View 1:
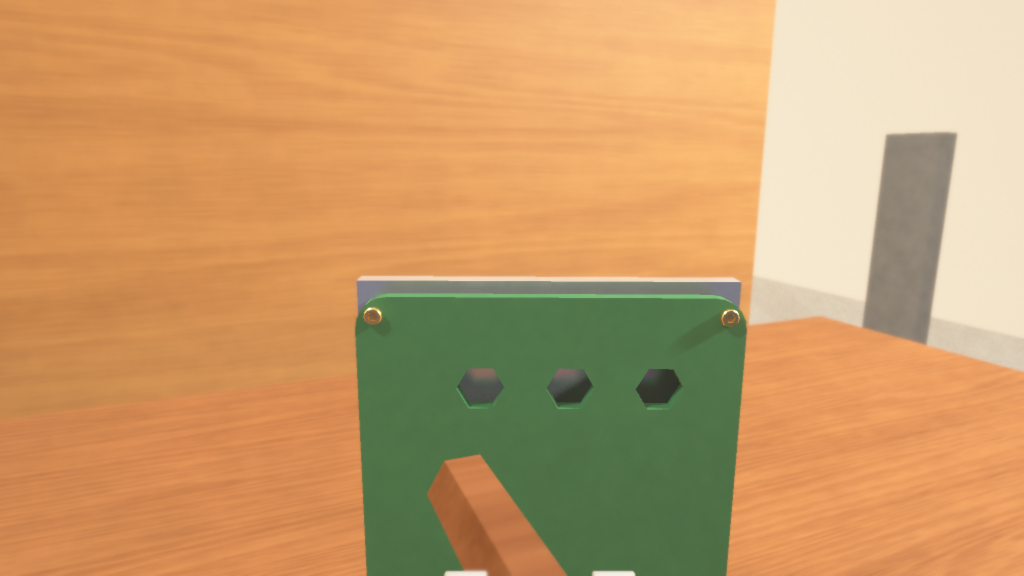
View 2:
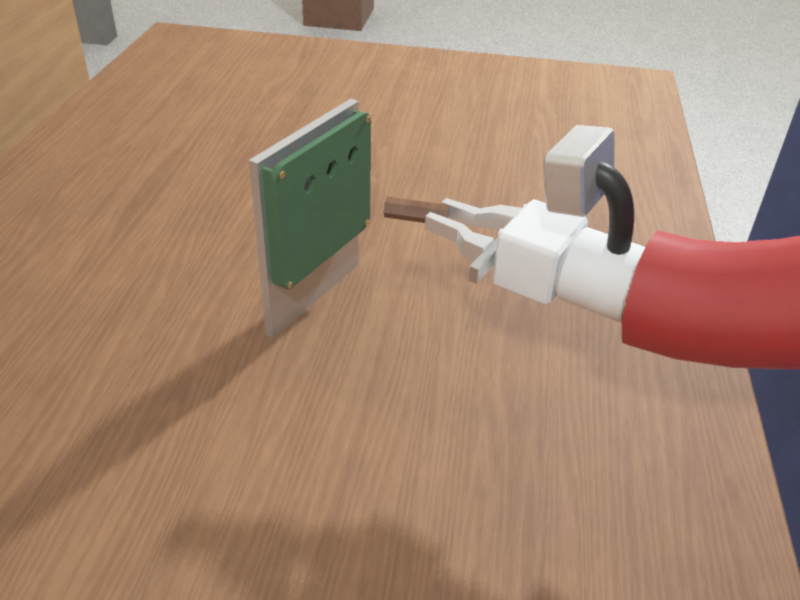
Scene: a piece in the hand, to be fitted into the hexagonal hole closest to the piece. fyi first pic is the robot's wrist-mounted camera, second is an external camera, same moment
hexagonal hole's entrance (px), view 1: [480, 388]
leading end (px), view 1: [462, 486]
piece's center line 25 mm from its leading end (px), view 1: [509, 565]
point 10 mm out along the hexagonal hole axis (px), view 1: [478, 401]
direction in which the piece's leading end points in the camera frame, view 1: [-0.36, -0.20, 0.91]
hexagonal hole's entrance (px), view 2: [310, 184]
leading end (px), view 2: [385, 206]
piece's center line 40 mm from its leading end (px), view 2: [444, 215]
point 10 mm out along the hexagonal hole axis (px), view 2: [321, 188]
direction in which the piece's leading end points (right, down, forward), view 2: [-0.98, -0.15, 0.12]
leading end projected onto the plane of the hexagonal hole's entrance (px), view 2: [309, 178]
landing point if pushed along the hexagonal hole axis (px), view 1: [479, 374]

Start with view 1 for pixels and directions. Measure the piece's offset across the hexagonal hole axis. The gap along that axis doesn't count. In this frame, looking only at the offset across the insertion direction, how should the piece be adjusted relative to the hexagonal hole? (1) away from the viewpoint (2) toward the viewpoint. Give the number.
1

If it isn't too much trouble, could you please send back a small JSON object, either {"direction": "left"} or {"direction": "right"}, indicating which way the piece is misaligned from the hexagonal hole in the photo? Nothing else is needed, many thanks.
{"direction": "left"}

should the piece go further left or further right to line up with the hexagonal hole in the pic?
further right

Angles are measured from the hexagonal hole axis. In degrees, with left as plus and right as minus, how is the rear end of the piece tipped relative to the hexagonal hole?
-21.3°

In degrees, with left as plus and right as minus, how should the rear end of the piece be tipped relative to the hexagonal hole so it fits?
+21.3°
